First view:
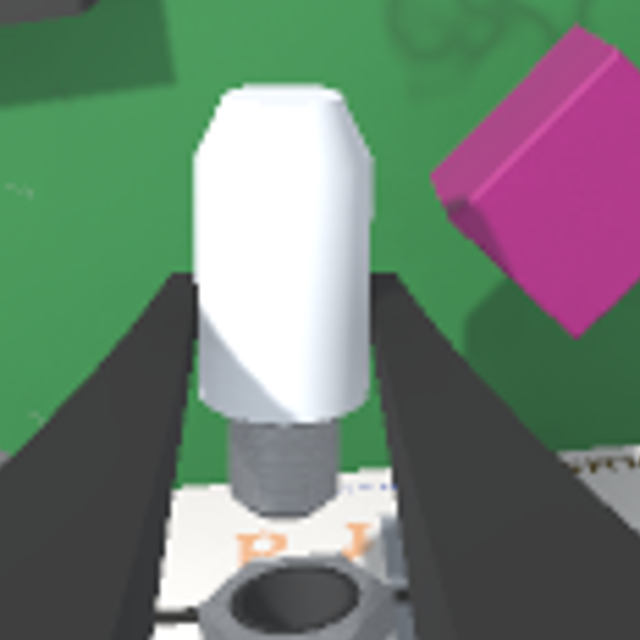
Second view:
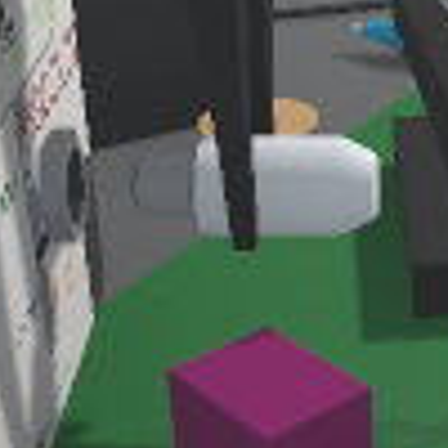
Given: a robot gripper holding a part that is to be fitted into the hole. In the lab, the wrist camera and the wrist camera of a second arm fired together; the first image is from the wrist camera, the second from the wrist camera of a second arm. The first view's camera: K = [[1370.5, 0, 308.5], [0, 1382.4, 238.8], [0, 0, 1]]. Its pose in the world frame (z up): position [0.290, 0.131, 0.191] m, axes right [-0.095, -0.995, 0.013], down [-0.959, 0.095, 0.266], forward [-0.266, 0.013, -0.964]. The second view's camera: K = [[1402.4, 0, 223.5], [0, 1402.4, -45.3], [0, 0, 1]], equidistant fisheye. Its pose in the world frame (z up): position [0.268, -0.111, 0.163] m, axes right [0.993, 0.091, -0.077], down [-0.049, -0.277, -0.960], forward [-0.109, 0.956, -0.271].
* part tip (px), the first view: (284, 502)
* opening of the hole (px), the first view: (294, 598)
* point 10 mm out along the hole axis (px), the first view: (286, 522)
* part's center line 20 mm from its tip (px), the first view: (283, 340)
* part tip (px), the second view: (136, 184)
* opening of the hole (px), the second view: (75, 185)
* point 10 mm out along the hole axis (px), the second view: (124, 184)
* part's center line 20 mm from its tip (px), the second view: (235, 185)
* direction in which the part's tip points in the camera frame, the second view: [-0.98, 0.03, 0.20]
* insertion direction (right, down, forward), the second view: [-0.99, 0.05, 0.11]
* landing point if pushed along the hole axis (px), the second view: (75, 186)
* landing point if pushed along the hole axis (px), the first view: (294, 598)

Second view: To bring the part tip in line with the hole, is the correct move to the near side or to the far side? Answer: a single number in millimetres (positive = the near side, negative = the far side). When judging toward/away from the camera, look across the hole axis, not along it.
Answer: 0.1

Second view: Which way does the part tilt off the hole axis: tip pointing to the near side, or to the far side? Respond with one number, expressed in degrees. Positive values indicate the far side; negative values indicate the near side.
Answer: 5.3

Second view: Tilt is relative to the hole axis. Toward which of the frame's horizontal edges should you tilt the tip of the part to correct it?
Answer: Toward the bottom edge

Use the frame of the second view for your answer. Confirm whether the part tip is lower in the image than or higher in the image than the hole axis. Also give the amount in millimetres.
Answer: 0.0 mm

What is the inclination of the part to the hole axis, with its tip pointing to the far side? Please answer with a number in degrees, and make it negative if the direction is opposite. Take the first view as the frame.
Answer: 0.8

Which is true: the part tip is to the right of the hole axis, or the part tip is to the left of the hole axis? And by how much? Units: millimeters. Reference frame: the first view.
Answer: 0.0 mm
